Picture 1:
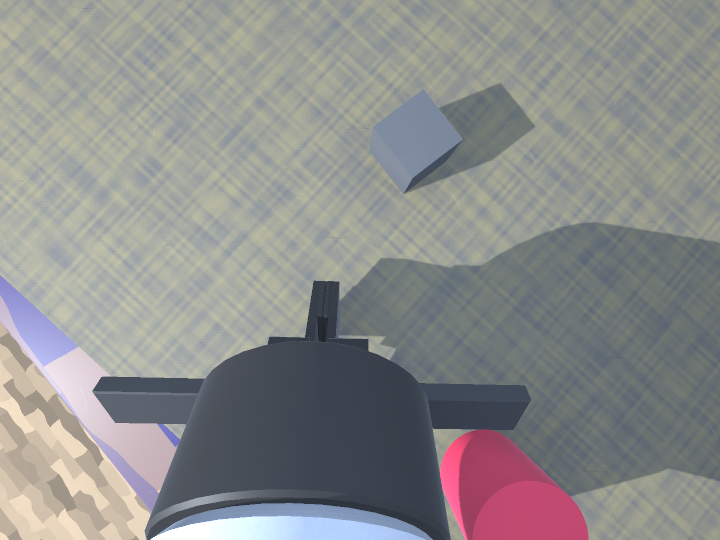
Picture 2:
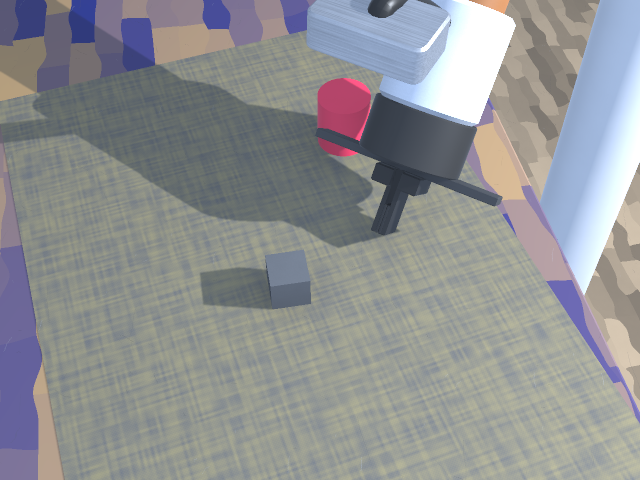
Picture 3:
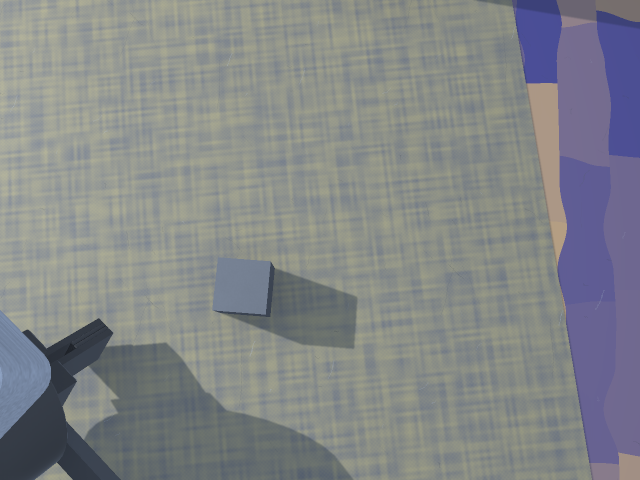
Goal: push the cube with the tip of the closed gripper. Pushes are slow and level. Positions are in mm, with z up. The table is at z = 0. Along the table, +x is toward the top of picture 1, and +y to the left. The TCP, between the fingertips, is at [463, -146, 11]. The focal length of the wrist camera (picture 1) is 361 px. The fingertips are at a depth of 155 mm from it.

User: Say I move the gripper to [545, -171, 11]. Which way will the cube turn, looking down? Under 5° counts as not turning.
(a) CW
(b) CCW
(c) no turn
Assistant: a

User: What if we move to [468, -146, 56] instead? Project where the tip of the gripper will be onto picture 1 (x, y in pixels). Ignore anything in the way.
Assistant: [317, 292]

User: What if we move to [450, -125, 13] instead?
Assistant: [275, 333]
